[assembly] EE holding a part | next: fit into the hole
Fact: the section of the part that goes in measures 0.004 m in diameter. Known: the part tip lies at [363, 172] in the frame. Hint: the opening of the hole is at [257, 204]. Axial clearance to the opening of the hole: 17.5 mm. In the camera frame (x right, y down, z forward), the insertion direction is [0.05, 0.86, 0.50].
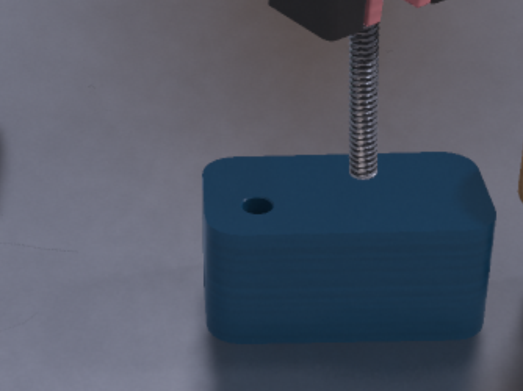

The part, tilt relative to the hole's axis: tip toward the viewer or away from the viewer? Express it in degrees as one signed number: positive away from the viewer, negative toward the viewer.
3
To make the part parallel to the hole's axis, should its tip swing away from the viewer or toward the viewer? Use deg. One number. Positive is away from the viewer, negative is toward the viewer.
-3
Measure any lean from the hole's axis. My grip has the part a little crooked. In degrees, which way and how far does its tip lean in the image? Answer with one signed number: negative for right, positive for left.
-3°
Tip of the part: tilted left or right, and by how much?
Right by 3°
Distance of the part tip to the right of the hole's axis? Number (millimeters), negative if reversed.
15.3
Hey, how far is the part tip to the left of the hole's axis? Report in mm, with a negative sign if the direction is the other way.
-15.3
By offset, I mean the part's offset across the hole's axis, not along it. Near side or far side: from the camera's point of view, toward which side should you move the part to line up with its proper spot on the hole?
Far side
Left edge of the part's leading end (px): [348, 172]
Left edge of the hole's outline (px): [241, 204]
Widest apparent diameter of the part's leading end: 28 px
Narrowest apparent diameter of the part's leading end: 16 px
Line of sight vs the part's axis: 56°
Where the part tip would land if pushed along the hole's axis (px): [356, 274]
